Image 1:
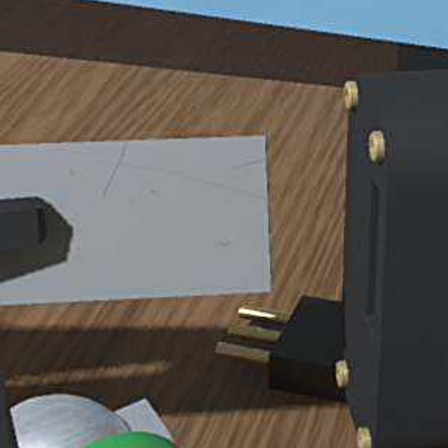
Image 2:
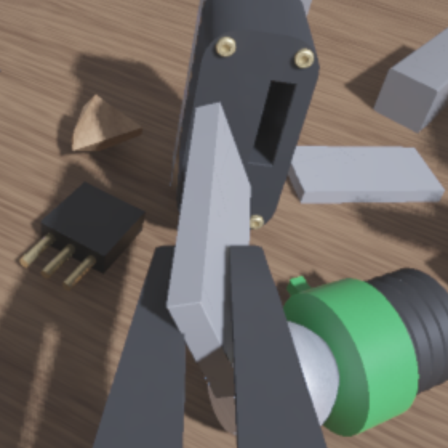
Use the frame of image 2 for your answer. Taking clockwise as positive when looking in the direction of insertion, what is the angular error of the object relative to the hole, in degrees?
-27.3°
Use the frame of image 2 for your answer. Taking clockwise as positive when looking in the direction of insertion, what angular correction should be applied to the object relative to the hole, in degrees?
27.3°
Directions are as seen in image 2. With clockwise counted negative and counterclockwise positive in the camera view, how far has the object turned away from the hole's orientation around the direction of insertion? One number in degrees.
+27.3°
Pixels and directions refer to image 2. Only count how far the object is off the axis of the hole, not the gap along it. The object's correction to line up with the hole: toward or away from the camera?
Away
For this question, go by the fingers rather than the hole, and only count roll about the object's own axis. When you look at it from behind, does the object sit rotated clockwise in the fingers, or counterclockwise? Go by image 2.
counterclockwise
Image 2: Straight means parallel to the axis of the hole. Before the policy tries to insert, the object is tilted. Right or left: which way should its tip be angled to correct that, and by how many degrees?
Left, 3.5 degrees
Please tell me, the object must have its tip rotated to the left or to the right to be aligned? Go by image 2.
To the left.
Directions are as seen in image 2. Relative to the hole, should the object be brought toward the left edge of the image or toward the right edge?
It should be brought toward the right edge.
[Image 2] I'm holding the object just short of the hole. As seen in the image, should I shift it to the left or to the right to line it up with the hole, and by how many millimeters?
To the right, 13.1 mm
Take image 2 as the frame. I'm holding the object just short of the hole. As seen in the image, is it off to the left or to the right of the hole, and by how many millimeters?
To the left, 13.1 mm
